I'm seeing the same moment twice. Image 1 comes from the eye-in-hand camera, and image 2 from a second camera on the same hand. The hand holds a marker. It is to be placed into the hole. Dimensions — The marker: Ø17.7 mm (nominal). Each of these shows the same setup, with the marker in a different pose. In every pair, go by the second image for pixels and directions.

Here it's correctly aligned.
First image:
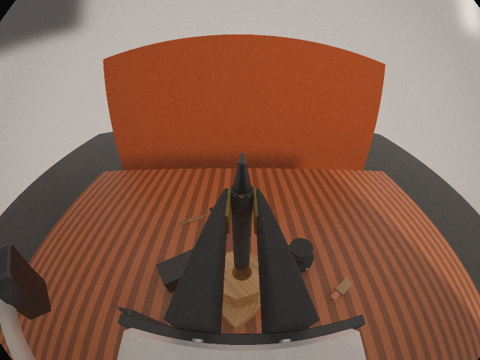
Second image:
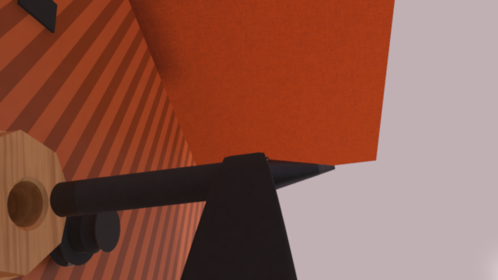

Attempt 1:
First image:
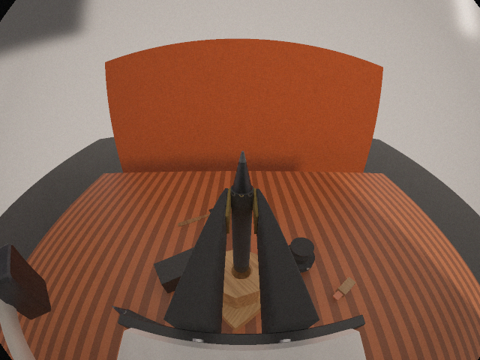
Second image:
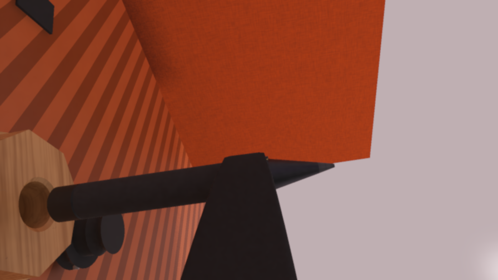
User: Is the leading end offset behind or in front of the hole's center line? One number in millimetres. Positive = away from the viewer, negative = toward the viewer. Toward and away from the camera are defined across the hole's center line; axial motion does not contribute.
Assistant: -1.3
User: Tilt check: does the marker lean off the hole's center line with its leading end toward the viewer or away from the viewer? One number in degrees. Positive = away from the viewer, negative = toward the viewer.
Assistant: 0
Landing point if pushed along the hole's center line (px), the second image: (38, 207)

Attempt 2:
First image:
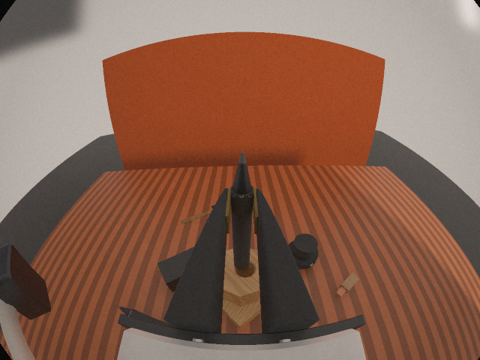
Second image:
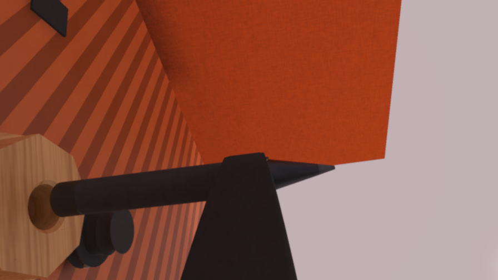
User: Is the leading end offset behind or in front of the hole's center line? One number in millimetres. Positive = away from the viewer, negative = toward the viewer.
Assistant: -2.9
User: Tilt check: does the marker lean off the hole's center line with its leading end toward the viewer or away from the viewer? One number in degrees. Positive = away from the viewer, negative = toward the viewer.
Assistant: -1
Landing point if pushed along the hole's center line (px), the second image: (44, 201)
